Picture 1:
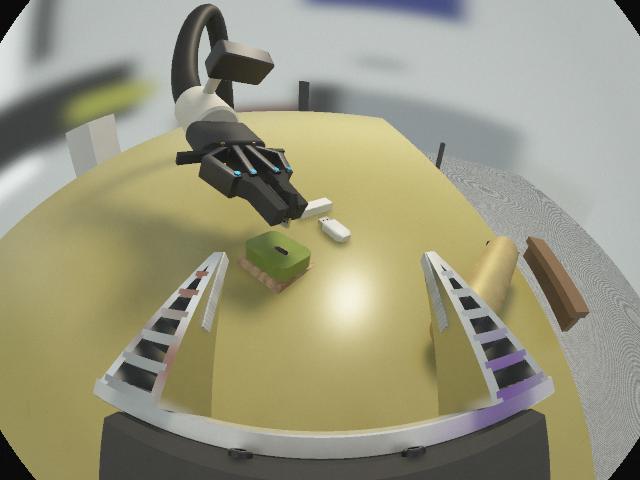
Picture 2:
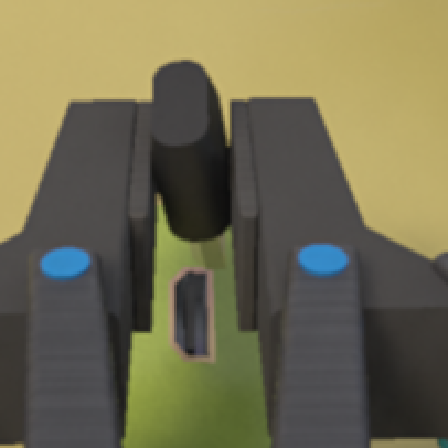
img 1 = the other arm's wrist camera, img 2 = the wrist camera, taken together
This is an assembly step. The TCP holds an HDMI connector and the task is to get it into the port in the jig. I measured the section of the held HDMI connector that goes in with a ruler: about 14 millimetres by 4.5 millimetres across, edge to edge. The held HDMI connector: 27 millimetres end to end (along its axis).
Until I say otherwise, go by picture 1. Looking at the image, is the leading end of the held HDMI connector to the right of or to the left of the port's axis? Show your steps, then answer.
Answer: Tip at (282, 225), port at (281, 250)
Gap along the axis ≈ 23.9 mm
Pushed straight in, it lands at (280, 250)
Its miss has a component of 0.9 px to the left
Scale that way ≈ 1.21 px/mm
Offset = 0.9 / 1.21 = 0.7 mm
So: Left

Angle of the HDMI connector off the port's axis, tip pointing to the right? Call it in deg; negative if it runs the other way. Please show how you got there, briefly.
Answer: Tip at (282, 225)
20 mm back along its center line: (287, 200)
If it were straight, that would be at (284, 200)
The difference has a component of 3.7 px to the right
At about 1.35 px/mm, that's 3.7 / 1.35 = 2.7 mm
Its back end leans asin(2.7 / 20) = 8° that way, so its tip points to the left
So: -8

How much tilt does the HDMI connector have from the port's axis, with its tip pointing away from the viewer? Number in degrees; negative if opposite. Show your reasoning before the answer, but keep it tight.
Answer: Tip at (282, 225)
20 mm back along its center line: (287, 200)
If it were straight, that would be at (284, 200)
The difference has a component of 1.4 px away from the viewer
At about 0.49 px/mm, that's 1.4 / 0.49 = 2.9 mm
Its back end leans asin(2.9 / 20) = 8° that way, so its tip points toward the viewer
So: -8

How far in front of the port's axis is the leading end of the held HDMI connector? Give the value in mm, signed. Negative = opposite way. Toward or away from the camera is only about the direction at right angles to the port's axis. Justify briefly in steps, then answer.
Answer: Picture 1: tip at (282, 225), port at (281, 250)
Picture 2: tip at (208, 227), port at (191, 313)
Let g be the gap along the axis, d the offset away from picture 1's camera, and s the offset to the right in picture 1
s ≈ -0.7 mm
In picture 1 it looks 19.6 mm out along the axis: 0.83 g + 0.56 d = 19.6
In picture 2 it looks 11.8 mm out along the axis: 0.49 g - 0.68 d + 0.54 s = 11.8
Solving: g = 24.0 mm, d = -0.6 mm
So: 0.6
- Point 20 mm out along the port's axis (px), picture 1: (282, 229)
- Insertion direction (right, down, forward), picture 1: [-0.14, 0.86, 0.49]
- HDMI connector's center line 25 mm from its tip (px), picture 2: (182, 111)
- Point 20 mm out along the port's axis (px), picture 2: (200, 242)
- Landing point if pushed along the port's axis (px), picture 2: (197, 313)

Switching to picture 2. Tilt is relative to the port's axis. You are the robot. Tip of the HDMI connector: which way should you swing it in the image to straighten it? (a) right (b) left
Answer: b

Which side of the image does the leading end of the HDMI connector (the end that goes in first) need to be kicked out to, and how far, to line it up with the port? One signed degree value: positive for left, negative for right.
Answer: 11°
